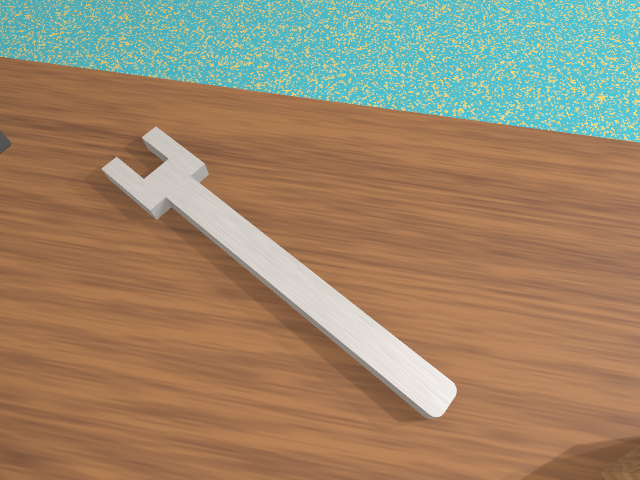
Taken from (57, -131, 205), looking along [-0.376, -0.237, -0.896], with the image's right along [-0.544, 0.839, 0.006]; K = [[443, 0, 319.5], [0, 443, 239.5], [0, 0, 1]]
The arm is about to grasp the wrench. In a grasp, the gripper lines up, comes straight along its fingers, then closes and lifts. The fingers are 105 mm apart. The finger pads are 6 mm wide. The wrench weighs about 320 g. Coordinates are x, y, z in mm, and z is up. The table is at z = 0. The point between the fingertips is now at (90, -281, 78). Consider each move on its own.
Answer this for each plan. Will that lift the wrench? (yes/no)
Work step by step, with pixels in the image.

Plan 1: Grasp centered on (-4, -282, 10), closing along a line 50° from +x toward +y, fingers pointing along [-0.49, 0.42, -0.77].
Open fingertips: (128, 104) and (150, 265)
Their height above the table: 10 mm
Way in: clear.
The fingers overlap it by 3 mm from their tips.
They meet a corner or a slope.
That's too steep for friction to hold.
Answer: no

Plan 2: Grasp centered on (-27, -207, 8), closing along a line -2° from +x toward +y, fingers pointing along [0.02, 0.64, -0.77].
Open fingertips: (212, 294) and (339, 147)
Their height above the table: 8 mm
Way in: clear.
The fingers overlap it by 5 mm from their tips.
Width at the pads: 17 mm
Once gripped, the pads press on it about 5° from head-on.
Weight: about 320 g
Center of mass: (254, 251)
The pads can hold that.
Answer: yes

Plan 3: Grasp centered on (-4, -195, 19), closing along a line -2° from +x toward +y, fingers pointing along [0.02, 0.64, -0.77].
Open fingertips: (195, 345) and (336, 174)
Their height above the table: 19 mm
Way in: clear.
Between the pads: nothing. They close 10 mm short of it.
Answer: no
